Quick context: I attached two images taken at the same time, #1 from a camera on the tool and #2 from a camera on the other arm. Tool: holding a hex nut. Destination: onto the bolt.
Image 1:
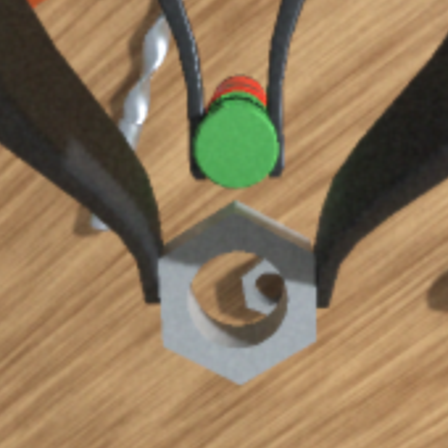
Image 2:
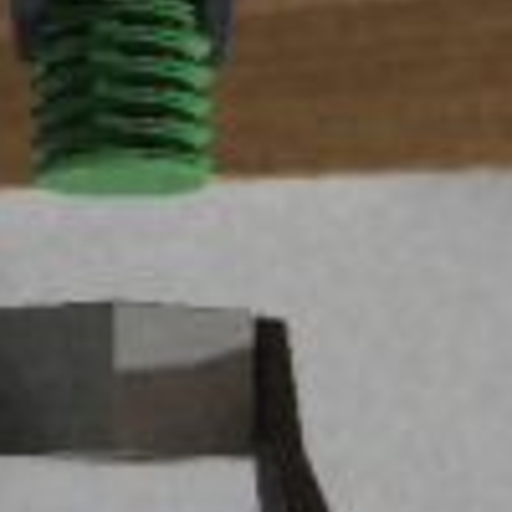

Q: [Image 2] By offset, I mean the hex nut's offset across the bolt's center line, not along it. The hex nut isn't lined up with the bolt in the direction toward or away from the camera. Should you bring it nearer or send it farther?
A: Nearer
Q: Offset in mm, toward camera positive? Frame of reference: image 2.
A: -22.8 mm
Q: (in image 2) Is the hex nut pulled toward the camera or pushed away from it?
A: pushed
